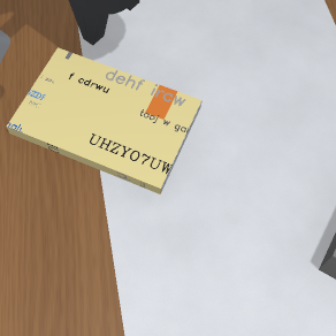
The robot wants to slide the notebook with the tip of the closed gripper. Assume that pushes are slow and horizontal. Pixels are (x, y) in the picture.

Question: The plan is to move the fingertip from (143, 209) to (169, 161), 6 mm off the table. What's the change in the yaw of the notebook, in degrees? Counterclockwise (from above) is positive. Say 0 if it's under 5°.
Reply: 18
